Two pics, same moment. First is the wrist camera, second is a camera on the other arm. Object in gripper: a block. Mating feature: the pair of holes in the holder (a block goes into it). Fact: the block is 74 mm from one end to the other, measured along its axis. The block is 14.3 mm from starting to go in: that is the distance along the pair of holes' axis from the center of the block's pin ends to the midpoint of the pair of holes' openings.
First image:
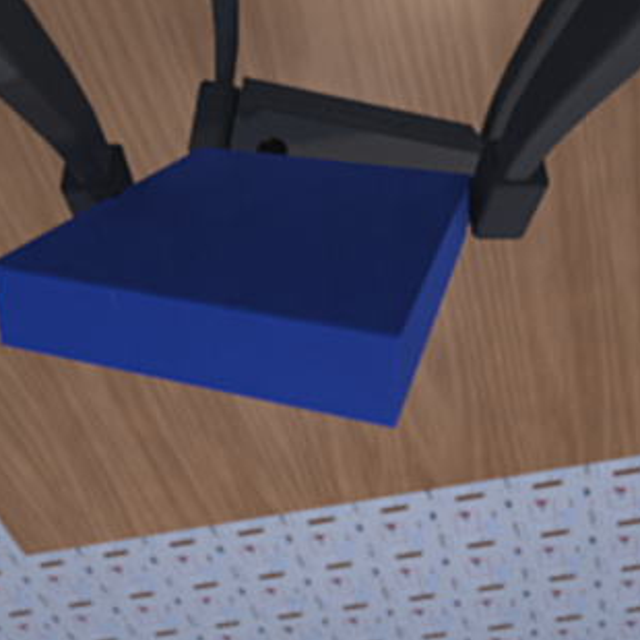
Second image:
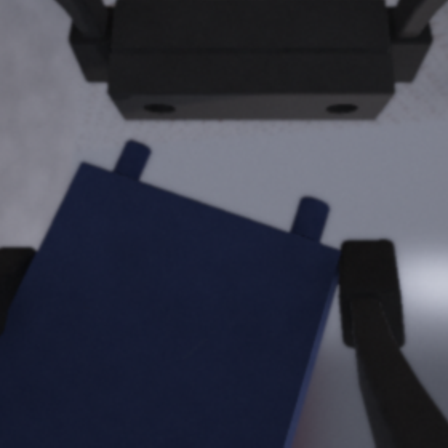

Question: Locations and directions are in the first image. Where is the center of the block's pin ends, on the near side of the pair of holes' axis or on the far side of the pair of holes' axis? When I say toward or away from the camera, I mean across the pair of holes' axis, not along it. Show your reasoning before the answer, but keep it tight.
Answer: The first image: tip at (339, 177), pair of holes at (357, 168)
The second image: tip at (223, 170), pair of holes at (250, 109)
Let g be the gap along the axis, d the offset away from the first image's camera, and s the offset to the right in the first image
s ≈ -4.2 mm
In the first image it looks 1.0 mm out along the axis: 0.38 g + 0.92 d + 0.03 s = 1.0
In the second image it looks 12.8 mm out along the axis: 0.95 g + 0.28 d - 0.12 s = 12.8
Solving: g = 14.3 mm, d = -4.7 mm
Final answer: Near side
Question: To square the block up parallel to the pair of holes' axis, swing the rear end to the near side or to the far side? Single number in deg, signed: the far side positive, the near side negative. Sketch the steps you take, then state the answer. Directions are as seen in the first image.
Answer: Tip at (339, 177)
50 mm back along its center line: (249, 267)
If it were straight, that would be at (360, 303)
The difference has a component of 45.2 px to the near side
At about 5.64 px/mm, that's 45.2 / 5.64 = 8.0 mm
Its rear end leans asin(8.0 / 50) = 9° that way, so its tip points to the far side
Final answer: 9
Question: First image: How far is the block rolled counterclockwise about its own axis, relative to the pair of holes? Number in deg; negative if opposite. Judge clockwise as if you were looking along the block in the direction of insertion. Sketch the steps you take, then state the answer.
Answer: Across its tip, its midline runs from (239, 166) to (449, 189)
Matched to the pair of holes, that would run from (241, 144) to (445, 213)
So it's rolled about 13° counterclockwise
Final answer: 13
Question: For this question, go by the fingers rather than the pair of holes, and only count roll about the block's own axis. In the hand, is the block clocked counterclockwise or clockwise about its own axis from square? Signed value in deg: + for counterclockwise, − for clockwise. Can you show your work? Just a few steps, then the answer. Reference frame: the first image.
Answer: Across its tip, its midline runs from (239, 166) to (449, 189)
Square in the fingers, that would run from (239, 168) to (450, 187)
So it's rolled about 1° clockwise
Final answer: -1
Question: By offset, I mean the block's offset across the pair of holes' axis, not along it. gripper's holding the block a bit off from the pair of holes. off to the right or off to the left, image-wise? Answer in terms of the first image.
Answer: to the left
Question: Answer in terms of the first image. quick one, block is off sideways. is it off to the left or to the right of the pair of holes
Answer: to the left
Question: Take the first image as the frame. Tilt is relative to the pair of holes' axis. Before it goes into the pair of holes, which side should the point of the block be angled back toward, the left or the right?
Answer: It should be angled back toward the left.
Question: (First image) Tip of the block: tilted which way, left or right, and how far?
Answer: 18° to the right
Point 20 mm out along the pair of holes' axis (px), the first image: (365, 204)
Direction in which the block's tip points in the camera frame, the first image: [0.34, -0.34, 0.88]
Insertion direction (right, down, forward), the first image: [0.00, -0.44, 0.90]
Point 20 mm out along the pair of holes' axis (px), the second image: (251, 200)
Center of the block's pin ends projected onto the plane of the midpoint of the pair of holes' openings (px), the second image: (224, 105)
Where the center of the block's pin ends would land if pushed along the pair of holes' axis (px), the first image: (335, 153)
